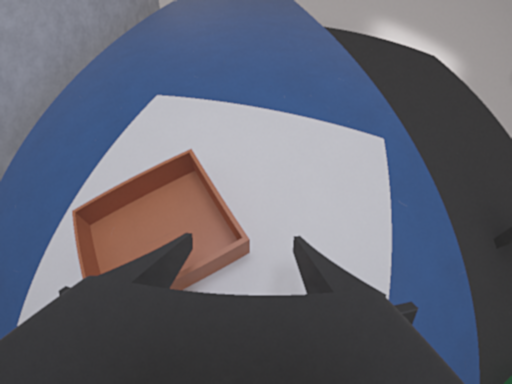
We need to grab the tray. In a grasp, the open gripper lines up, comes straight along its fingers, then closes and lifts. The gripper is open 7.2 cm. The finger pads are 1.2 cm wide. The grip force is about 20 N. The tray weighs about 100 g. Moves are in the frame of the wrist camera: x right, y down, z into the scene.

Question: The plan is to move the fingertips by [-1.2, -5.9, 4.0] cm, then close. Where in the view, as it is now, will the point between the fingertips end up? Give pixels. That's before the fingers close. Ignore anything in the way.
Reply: [231, 165]

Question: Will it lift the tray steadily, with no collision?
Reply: No
